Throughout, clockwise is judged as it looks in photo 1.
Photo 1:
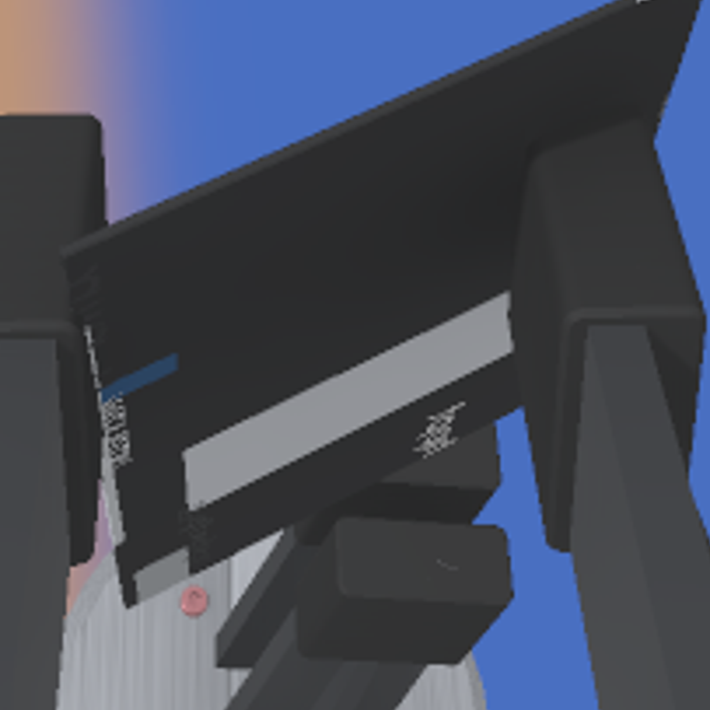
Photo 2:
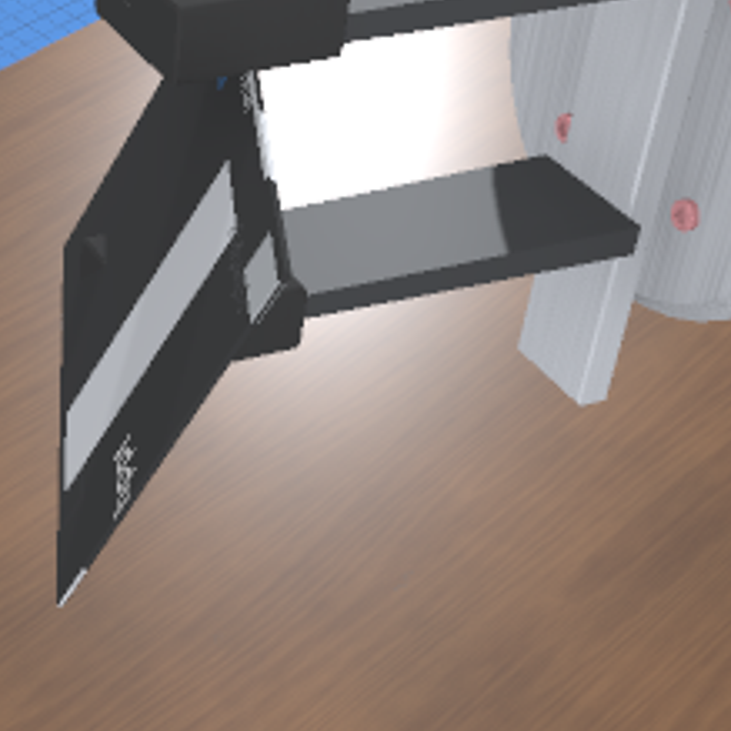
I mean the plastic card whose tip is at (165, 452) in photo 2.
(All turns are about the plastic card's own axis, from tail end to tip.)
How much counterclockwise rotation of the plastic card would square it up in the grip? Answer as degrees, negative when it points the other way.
-25
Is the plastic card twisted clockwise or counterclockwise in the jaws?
counterclockwise
